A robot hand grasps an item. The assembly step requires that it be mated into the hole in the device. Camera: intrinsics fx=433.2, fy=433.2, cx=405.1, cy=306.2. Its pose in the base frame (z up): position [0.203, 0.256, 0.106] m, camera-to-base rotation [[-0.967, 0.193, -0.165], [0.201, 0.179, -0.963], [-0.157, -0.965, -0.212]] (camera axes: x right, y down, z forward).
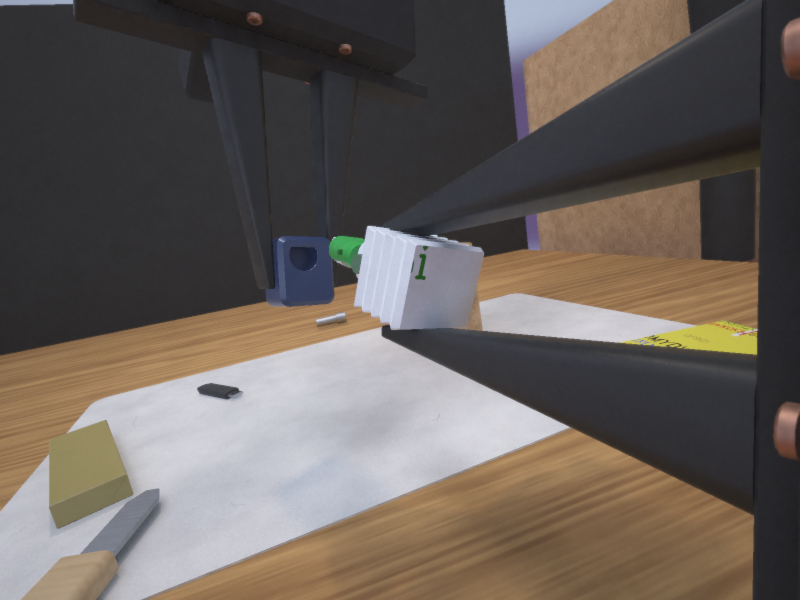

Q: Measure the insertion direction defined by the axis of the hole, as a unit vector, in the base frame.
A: [0.46, -0.89, -0.06]

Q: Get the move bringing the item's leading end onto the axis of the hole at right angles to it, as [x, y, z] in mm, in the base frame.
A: [2.7, 1.5, -0.8]

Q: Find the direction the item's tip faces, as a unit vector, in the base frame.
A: [0.38, -0.90, 0.23]

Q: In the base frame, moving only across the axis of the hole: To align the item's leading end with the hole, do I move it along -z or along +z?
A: -z

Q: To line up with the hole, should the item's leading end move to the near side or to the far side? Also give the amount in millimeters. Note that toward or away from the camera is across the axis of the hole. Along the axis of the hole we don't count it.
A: Near side, 3.1 mm

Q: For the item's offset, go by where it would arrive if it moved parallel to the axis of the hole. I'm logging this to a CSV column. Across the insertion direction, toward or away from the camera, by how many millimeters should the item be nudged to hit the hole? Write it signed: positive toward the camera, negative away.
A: 3.1

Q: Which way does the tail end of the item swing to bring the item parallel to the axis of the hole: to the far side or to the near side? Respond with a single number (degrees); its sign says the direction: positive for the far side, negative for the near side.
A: 4.6

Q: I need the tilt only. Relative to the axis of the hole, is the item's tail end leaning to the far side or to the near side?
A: Near side

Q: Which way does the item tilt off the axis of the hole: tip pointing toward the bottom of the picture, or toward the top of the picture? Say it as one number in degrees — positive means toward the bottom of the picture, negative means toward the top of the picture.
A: -16.6

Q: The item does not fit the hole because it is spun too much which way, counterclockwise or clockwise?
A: clockwise

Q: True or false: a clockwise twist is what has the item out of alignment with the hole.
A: True
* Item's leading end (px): [341, 245]
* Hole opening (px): [304, 255]
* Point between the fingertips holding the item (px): [397, 281]
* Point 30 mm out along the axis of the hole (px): [344, 247]
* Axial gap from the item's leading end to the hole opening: 23.1 mm
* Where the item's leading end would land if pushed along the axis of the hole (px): [310, 252]
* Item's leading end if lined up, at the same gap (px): [333, 250]
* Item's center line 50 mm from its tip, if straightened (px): [443, 224]
